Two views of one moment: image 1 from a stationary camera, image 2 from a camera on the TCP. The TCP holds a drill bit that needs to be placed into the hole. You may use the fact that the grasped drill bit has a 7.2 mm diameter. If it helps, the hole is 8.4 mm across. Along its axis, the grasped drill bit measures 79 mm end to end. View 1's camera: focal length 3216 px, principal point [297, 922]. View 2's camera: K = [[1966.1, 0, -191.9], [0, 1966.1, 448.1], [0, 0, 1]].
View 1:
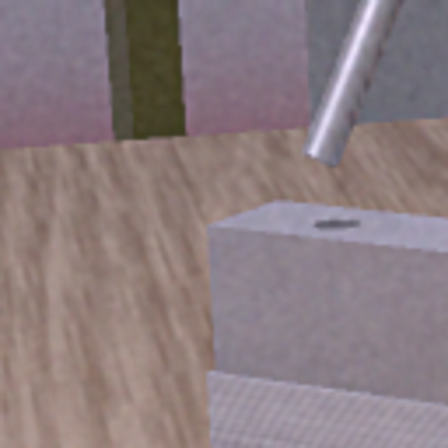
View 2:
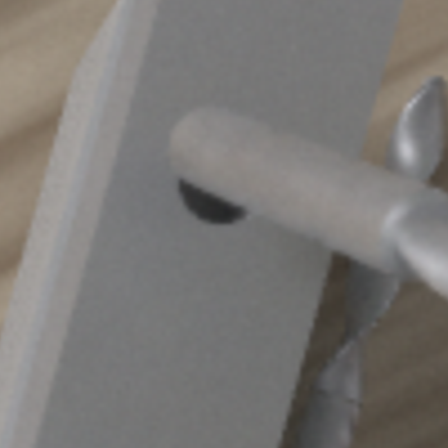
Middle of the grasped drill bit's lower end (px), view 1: [318, 161]
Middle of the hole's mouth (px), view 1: [337, 224]
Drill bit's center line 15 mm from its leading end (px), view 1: [349, 82]
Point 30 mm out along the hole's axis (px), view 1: [330, 57]
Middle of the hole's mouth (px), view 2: [222, 180]
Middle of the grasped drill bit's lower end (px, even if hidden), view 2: [201, 144]
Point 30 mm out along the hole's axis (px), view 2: [294, 128]
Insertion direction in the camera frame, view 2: [0.01, 0.00, 1.00]
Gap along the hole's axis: 12.3 mm
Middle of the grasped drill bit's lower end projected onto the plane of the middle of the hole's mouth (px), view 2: [177, 164]
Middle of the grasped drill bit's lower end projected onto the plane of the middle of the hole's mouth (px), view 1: [321, 229]
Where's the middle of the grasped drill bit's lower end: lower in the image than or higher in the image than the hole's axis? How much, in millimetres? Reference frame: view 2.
1.6 mm higher
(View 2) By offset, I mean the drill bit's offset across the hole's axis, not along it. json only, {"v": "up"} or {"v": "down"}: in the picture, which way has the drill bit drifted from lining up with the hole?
{"v": "up"}
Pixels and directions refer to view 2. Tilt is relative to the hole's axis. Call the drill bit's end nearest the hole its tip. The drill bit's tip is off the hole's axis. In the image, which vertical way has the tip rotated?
Up
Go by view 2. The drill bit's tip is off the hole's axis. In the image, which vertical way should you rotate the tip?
Down
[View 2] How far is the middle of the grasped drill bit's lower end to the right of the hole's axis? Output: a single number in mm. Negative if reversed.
-4.3
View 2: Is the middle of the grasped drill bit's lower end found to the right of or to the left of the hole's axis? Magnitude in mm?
4.3 mm left
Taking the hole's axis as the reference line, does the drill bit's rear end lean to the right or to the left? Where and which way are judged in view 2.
Right
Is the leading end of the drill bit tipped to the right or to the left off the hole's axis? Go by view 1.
Left
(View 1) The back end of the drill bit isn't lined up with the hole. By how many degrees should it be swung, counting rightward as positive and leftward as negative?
-25°
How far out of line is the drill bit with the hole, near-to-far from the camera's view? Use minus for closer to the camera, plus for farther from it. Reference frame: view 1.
-3.5 mm
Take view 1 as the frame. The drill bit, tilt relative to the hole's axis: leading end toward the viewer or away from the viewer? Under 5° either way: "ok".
Toward
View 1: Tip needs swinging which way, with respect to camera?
Away from the camera.
